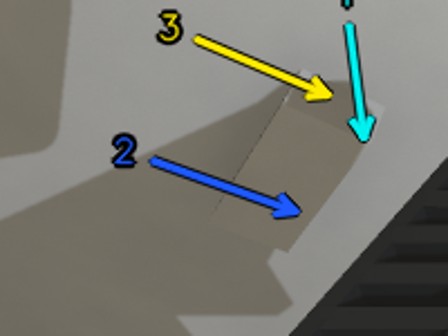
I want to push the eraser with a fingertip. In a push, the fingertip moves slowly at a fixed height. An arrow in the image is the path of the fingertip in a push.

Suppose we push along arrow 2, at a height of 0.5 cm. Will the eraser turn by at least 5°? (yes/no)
yes
